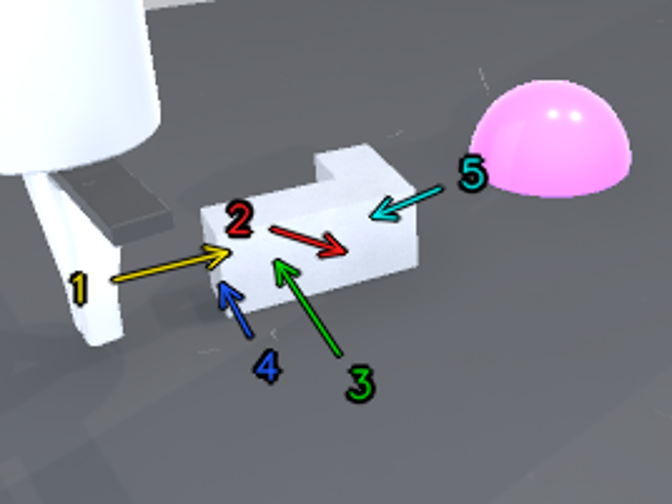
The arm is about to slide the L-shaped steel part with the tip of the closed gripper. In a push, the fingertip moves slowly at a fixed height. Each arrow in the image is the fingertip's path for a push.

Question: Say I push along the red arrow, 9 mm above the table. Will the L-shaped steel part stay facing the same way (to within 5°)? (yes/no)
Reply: no
